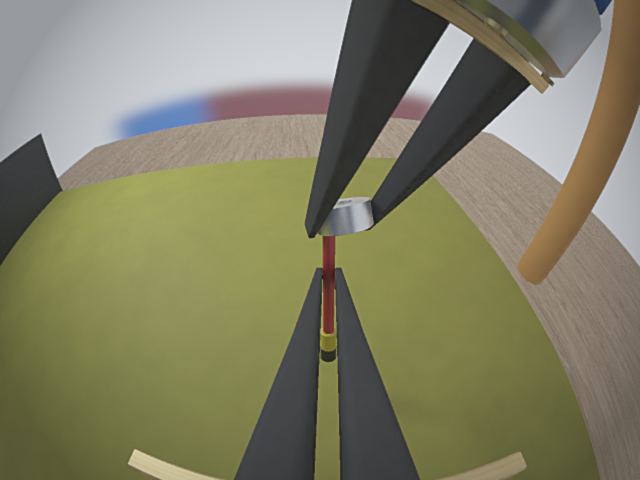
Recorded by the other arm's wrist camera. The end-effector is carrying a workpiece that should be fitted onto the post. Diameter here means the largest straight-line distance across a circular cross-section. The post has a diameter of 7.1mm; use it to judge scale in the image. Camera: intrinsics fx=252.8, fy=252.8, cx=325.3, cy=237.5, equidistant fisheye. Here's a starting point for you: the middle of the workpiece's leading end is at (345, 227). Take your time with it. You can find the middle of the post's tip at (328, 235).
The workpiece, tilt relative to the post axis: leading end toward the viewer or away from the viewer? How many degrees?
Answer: Toward, 3°
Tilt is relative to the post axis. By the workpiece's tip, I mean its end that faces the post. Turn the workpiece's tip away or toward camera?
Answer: away
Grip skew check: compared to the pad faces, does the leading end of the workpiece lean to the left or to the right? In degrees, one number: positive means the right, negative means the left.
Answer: 8
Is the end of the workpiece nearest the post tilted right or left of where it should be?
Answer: right
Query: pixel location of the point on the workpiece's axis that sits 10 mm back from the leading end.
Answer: (342, 209)
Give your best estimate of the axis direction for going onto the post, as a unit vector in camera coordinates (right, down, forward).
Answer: [0.00, 0.95, 0.32]
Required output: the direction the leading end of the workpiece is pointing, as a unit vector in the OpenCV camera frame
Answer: [0.18, 0.95, 0.26]
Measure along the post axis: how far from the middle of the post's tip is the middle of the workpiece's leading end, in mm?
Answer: 4.0 mm
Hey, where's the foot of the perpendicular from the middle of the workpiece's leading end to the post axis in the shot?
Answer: (329, 228)
